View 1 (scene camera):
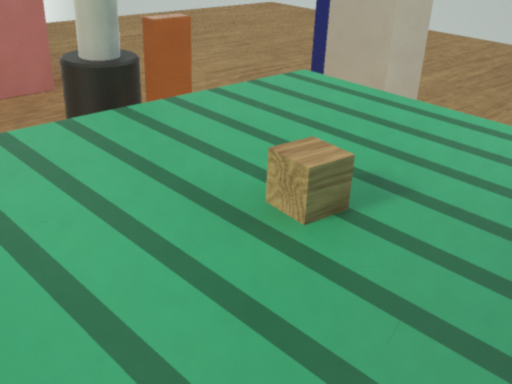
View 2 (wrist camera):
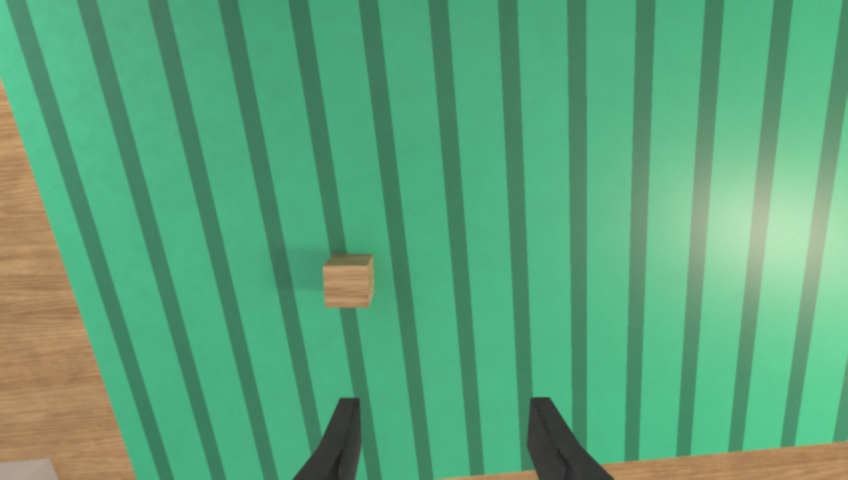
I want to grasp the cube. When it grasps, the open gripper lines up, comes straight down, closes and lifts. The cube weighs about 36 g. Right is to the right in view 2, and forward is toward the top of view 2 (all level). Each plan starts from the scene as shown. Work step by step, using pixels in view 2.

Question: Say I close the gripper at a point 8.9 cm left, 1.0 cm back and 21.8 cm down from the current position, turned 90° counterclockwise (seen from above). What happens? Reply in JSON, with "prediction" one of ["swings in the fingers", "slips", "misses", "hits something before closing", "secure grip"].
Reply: Open fingertips: [338, 304] and [335, 238]
Their height above the table: 1.3 cm
Way in: clear.
The fingers overlap it by 2.6 cm from their tips.
Width at the pads: 3.9 cm
Once gripped, the pads press on it head-on.
Weight: about 36 g
Center of mass: [350, 279], 1.4 cm horizontally from the middle of where it's gripped
The pads can hold that.
Answer: {"prediction": "secure grip"}

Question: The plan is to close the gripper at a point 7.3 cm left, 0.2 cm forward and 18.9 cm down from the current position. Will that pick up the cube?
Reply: Open fingertips: [310, 269] and [385, 269]
Their height above the table: 4.2 cm
Way in: clear.
Between the pads: nothing. They close 0.3 cm short of it.
Answer: No

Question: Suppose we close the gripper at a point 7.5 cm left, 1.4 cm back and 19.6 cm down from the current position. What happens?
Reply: Open fingertips: [311, 284] and [384, 284]
Their height above the table: 3.5 cm
Way in: clear.
The fingers overlap it by 0.5 cm from their tips.
Width at the pads: 3.8 cm
Once gripped, the pads press on it head-on.
Weight: about 36 g
Center of mass: [350, 279], 0.1 cm horizontally from the middle of where it's gripped
The pads can hold that.
Answer: It's held firmly, and lifts cleanly.

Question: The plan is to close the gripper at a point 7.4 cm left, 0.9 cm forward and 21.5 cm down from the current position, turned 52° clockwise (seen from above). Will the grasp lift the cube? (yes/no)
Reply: Open fingertips: [328, 226] and [374, 280]
Their height above the table: 1.6 cm
Way in: a finger hits the cube at [368, 291].
Answer: no

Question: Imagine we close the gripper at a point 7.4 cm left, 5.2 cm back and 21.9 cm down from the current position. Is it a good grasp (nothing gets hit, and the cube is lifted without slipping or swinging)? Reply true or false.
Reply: Open fingertips: [321, 312] and [388, 312]
Their height above the table: 1.2 cm
Way in: clear.
Between the pads: nothing. They close 0.6 cm to the side of it.
Answer: false

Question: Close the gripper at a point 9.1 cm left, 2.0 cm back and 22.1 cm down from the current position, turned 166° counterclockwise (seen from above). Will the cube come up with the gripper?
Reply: Open fingertips: [301, 273] and [369, 288]
Their height above the table: 1.0 cm
Way in: a finger hits the cube at [368, 288].
Answer: No
